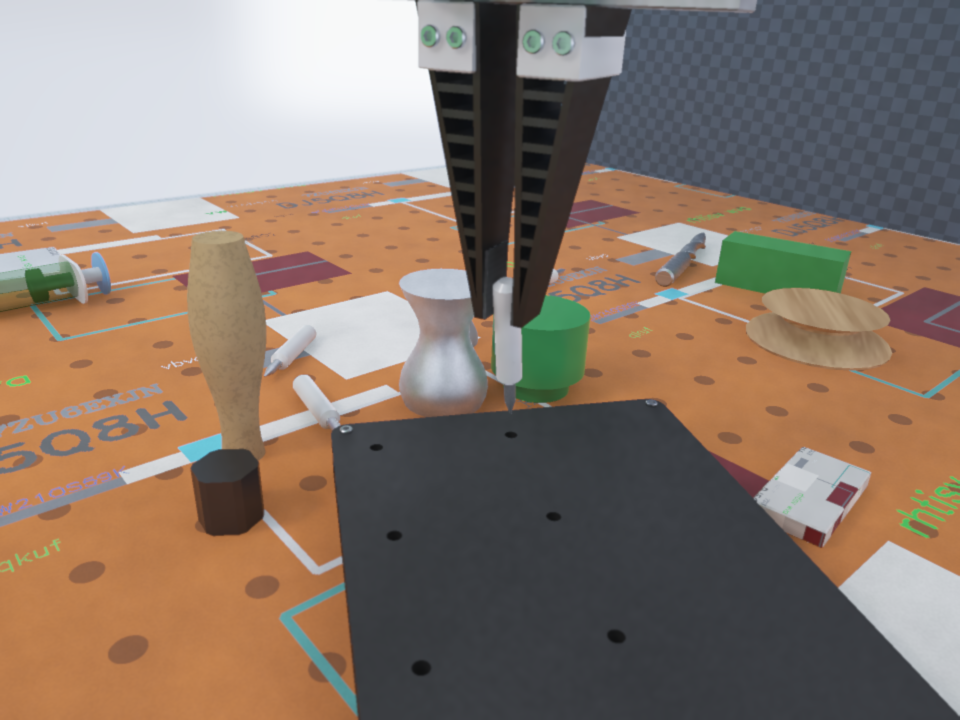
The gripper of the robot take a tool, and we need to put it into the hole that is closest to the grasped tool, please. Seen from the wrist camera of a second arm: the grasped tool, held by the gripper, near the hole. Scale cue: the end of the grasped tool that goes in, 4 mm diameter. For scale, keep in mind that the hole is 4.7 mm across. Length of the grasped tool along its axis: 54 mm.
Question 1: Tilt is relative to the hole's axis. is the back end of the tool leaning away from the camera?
no
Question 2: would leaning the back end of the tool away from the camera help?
yes
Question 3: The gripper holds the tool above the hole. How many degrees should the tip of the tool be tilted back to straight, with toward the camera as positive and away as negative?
+10°
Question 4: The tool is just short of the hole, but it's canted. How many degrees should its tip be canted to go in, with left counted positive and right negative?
+4°
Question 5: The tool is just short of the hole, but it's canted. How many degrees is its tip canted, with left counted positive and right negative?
-4°
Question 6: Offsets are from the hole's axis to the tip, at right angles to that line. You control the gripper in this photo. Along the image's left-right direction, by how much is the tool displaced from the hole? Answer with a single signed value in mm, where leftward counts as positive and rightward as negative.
+0.7 mm
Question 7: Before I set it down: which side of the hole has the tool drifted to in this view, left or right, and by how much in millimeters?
Left, 0.7 millimeters
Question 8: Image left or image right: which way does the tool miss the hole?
Image left
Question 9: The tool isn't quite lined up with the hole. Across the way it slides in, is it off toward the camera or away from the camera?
toward
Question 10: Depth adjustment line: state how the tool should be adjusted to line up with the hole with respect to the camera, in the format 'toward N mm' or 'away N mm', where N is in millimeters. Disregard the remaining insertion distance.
away 3.7 mm
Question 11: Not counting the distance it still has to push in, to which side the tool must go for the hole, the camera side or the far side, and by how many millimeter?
To the far side, 3.7 mm.
